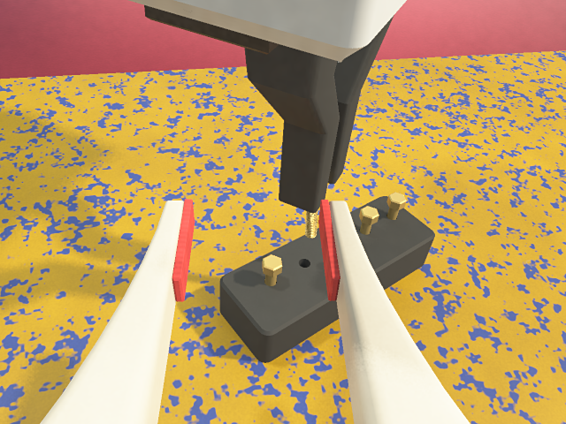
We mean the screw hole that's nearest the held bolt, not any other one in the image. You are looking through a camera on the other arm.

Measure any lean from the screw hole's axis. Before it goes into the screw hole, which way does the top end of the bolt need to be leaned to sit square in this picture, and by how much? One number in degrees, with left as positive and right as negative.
-4°

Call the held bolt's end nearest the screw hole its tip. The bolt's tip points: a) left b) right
b
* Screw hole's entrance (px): [304, 263]
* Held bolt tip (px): [310, 234]
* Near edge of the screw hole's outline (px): [303, 267]
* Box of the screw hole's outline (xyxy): [298, 258, 310, 267]
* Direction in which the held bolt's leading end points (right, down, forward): [0.00, 0.72, 0.69]
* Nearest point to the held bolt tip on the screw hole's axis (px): [309, 233]
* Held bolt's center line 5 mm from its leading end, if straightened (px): [312, 223]
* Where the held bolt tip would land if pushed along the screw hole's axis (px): [305, 264]
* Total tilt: 5°
